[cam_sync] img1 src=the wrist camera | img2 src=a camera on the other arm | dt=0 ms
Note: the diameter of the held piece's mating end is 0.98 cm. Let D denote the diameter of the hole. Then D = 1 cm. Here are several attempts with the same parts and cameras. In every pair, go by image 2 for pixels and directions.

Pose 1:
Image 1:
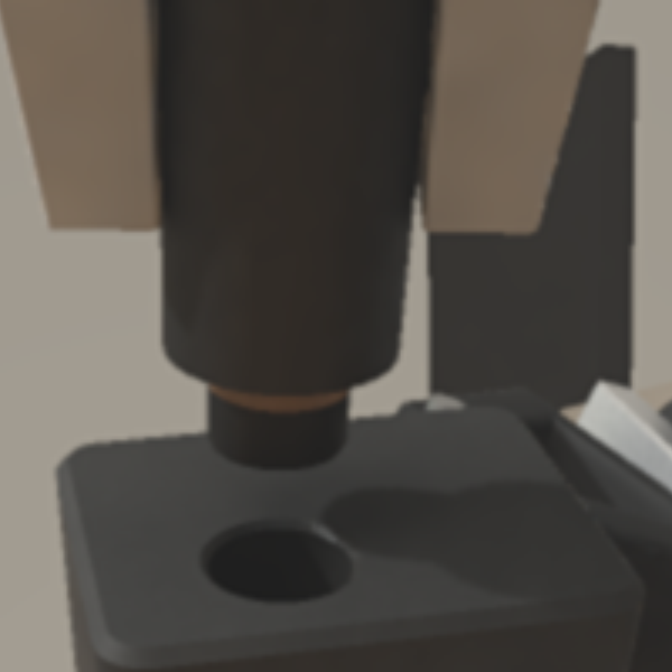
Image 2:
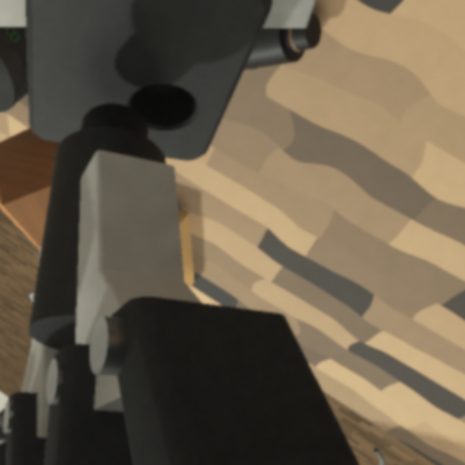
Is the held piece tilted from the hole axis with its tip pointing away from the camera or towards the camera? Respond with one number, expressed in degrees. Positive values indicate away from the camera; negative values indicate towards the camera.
1.7
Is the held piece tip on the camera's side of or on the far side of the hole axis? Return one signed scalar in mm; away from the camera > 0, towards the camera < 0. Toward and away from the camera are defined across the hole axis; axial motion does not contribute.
-2
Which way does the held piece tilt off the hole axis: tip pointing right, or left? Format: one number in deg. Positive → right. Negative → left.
0.2
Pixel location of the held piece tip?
[115, 124]

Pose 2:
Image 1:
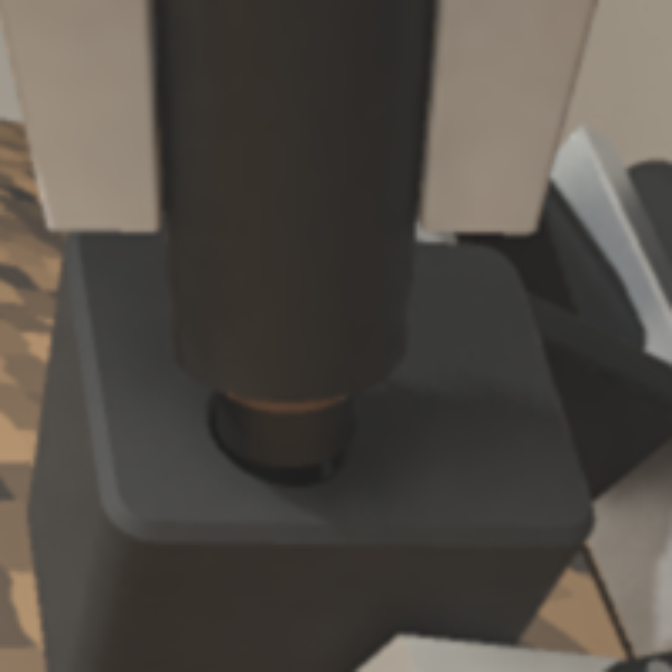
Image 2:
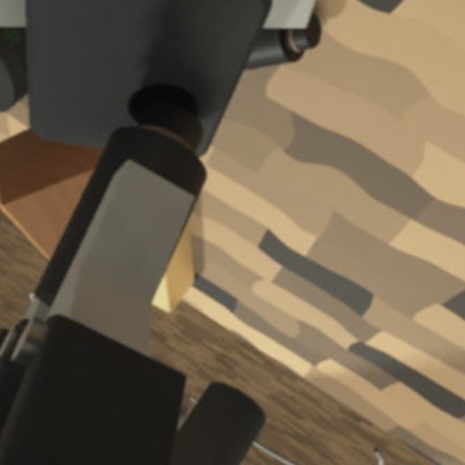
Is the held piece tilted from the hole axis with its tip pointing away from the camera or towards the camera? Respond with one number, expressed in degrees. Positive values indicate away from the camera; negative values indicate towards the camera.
-7.3
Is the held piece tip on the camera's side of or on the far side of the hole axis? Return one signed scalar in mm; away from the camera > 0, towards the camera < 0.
1
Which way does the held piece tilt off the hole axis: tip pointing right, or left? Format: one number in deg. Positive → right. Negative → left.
19.3
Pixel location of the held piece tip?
[175, 122]

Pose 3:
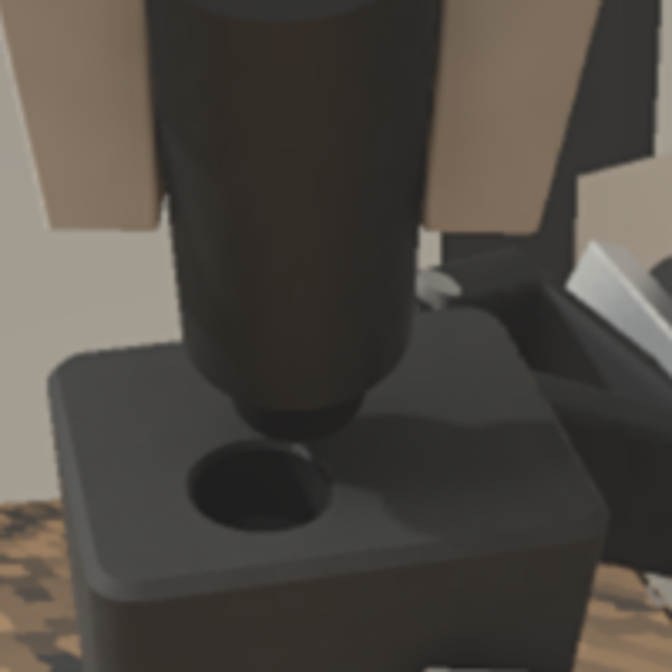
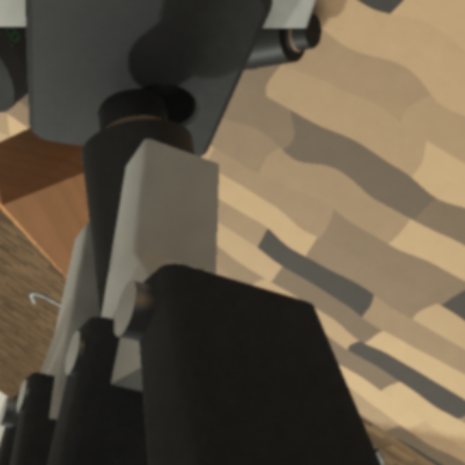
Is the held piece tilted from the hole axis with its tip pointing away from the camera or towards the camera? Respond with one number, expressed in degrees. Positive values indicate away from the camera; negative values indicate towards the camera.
-6.4
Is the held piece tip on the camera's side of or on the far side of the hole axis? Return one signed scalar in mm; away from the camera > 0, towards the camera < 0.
-4
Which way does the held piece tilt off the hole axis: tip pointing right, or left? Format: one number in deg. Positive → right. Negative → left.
-11.9
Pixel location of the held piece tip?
[131, 107]

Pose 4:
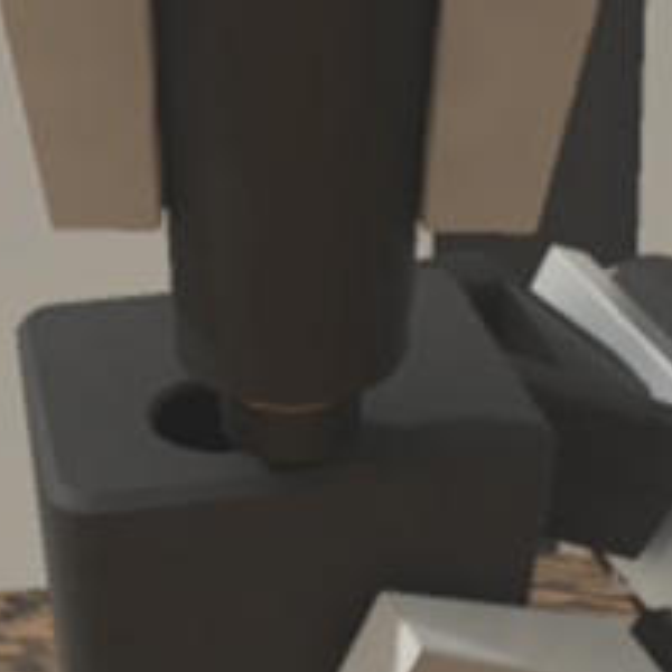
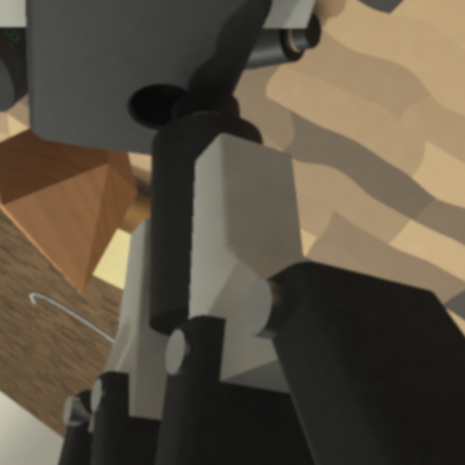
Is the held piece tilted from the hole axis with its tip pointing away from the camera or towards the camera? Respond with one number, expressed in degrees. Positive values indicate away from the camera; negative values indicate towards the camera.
-2.1
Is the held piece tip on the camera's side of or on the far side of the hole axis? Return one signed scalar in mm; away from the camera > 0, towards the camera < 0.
-3
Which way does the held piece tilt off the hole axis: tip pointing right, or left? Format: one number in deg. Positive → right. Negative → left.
-3.1
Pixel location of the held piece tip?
[205, 107]

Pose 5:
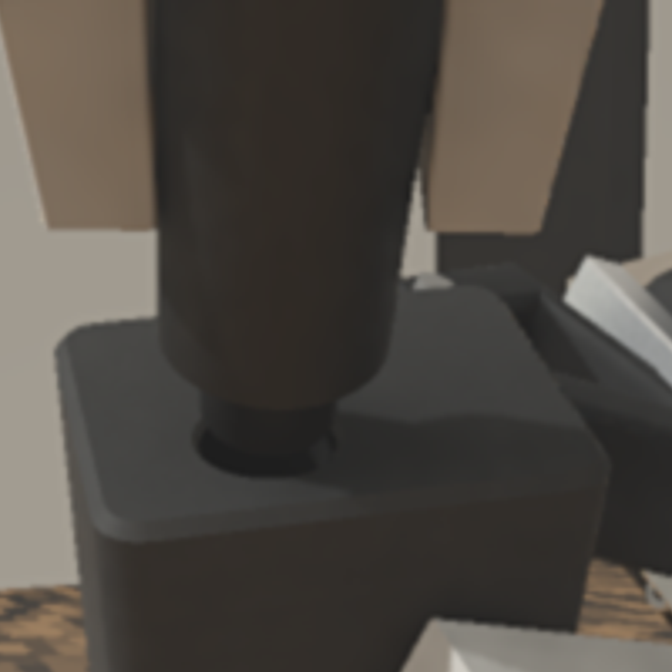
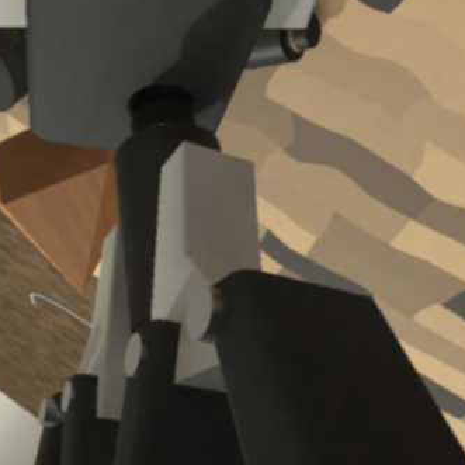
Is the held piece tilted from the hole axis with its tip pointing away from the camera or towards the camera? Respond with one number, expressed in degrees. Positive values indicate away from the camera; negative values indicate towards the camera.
-0.3
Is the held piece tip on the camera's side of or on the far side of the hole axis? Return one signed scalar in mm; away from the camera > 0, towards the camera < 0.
0
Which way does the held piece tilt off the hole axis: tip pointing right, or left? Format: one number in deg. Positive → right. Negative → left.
-9.8
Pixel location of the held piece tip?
[162, 119]

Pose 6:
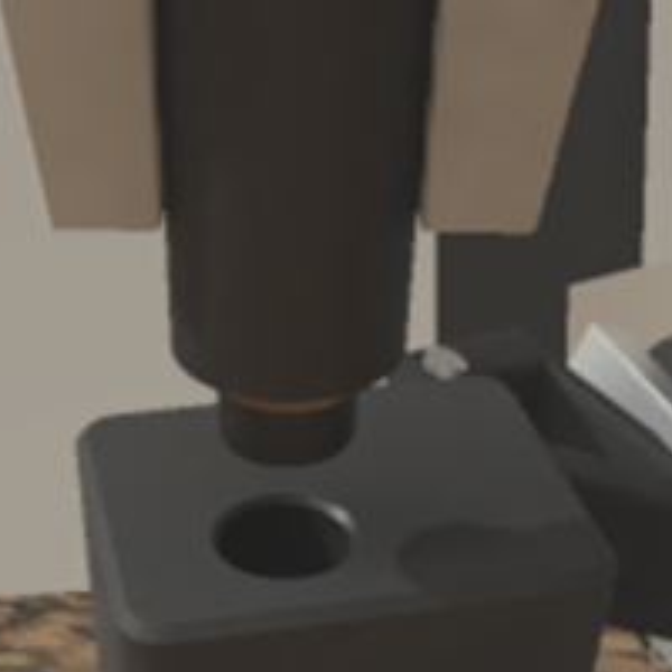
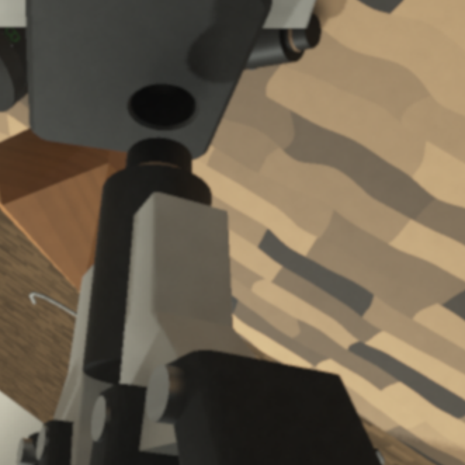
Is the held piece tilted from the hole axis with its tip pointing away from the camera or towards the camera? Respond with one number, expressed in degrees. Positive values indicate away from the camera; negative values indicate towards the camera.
0.0
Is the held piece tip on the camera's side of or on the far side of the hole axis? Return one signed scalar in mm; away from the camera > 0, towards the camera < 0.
0
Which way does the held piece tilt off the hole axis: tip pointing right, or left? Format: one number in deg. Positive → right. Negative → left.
0.0
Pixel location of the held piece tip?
[159, 156]
